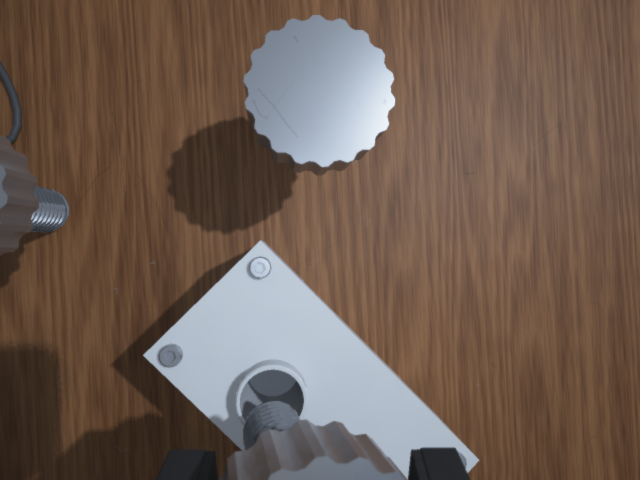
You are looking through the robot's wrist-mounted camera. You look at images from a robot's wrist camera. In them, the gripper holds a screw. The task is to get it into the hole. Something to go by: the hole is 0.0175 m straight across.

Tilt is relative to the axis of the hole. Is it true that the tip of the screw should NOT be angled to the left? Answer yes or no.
yes
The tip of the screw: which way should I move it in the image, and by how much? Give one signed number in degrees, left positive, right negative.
-8°
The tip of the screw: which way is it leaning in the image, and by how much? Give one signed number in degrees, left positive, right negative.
8°
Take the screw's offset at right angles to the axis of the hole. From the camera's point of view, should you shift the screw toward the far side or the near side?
The near side
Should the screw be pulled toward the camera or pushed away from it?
pulled
